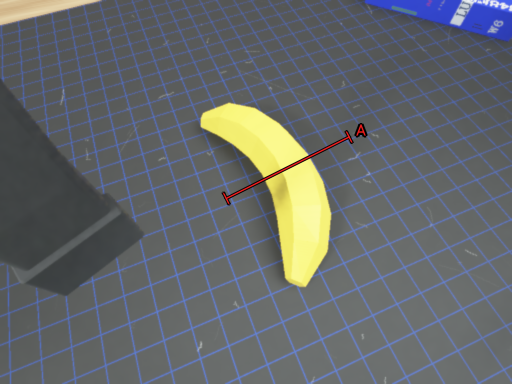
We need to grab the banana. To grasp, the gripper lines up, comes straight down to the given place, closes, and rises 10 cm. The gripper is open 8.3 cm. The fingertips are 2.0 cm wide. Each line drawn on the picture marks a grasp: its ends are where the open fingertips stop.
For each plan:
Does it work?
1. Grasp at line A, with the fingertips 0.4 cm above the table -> Yes
